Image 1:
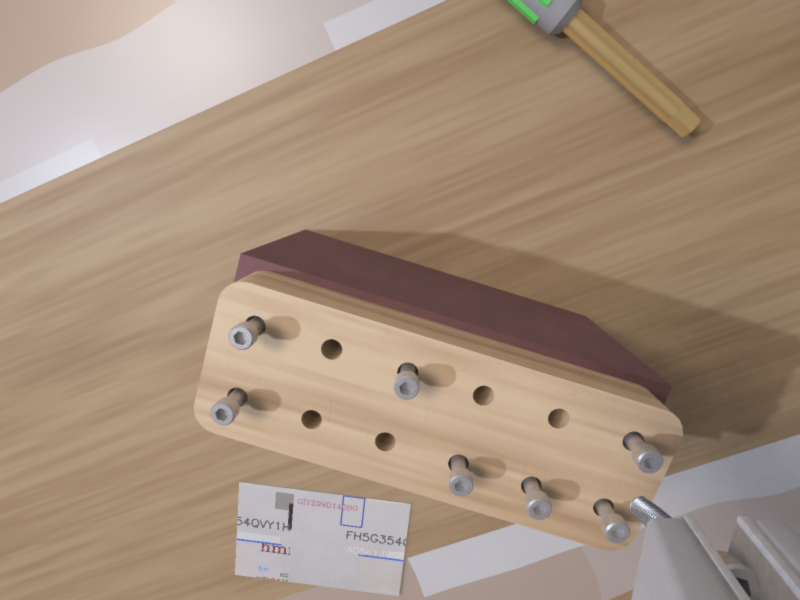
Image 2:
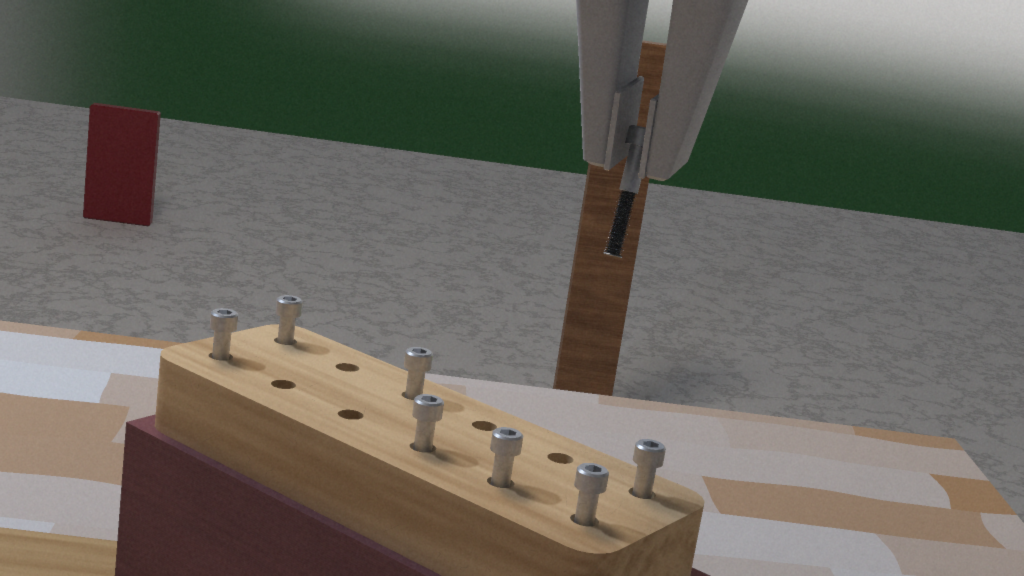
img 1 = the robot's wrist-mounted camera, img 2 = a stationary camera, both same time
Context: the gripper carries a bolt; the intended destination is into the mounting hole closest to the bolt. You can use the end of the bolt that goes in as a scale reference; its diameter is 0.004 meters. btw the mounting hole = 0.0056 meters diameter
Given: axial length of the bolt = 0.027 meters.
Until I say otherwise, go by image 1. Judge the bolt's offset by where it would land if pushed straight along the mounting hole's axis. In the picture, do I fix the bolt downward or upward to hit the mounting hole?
Fix it downward in the picture.
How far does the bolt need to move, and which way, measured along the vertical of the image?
5 mm toward the bottom
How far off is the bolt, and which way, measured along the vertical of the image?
5 mm toward the top
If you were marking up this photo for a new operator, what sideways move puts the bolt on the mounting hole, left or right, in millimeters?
Left, 3 mm
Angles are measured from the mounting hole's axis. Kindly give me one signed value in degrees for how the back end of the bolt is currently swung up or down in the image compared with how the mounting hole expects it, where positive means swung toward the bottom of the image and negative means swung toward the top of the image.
-13°
